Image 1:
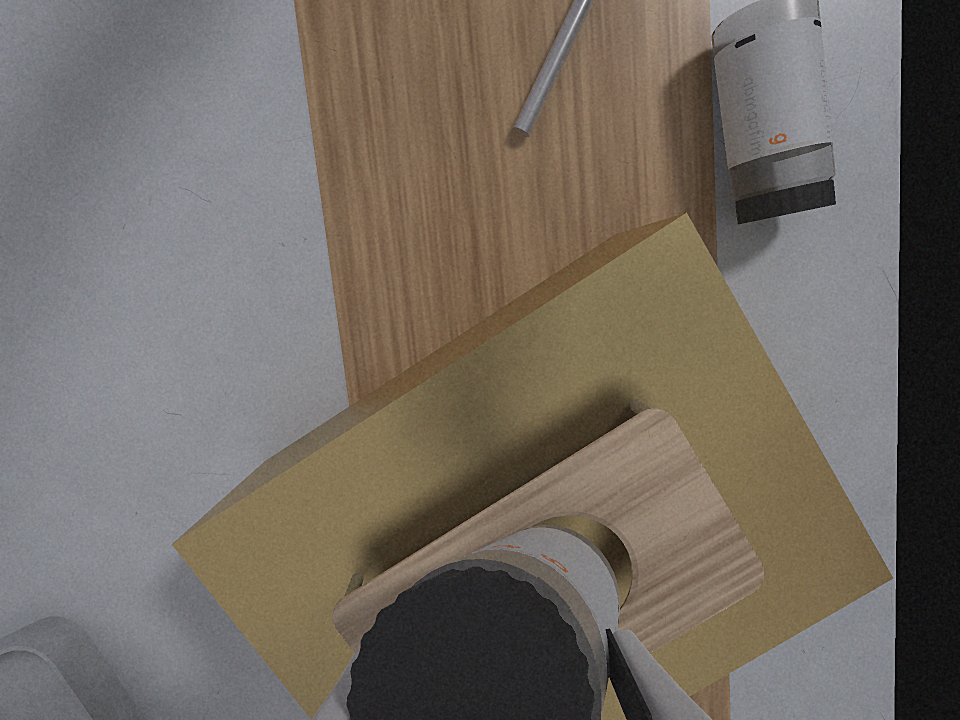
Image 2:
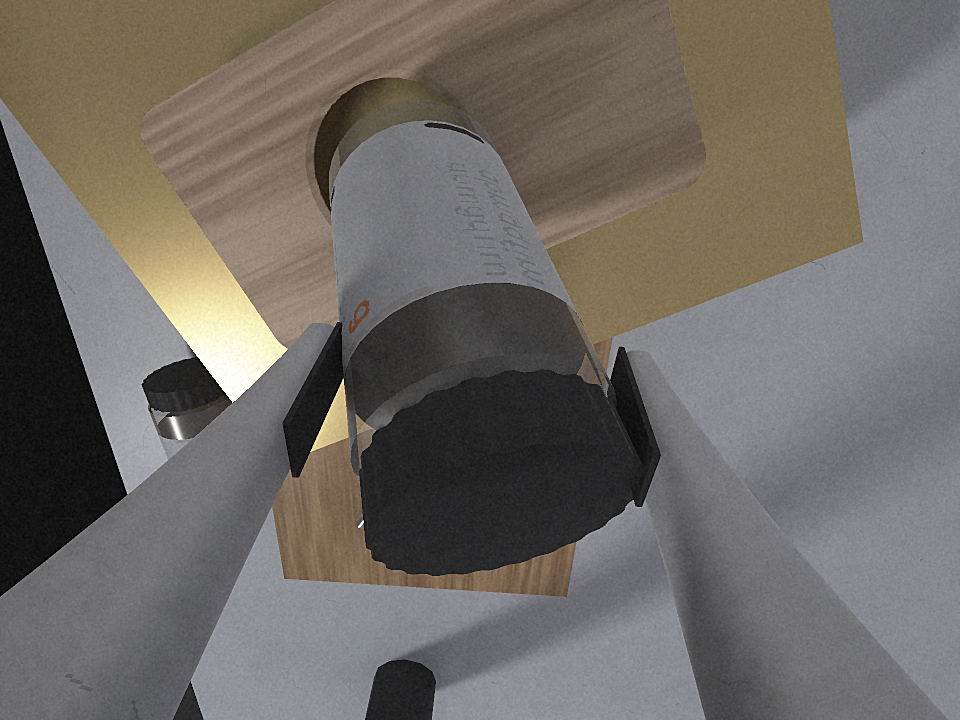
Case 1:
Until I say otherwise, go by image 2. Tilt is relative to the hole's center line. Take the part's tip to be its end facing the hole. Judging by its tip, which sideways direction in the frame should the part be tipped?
Right
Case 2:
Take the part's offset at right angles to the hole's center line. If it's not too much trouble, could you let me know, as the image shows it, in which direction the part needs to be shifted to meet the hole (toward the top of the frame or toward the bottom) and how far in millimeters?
Toward the top of the frame, 1.6 mm
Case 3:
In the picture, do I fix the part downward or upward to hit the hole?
Fix it upward in the picture.
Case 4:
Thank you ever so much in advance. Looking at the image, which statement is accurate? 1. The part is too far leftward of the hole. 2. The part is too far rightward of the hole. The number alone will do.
2
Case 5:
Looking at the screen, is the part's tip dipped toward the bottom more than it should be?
No
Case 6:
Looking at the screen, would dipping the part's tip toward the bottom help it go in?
Yes
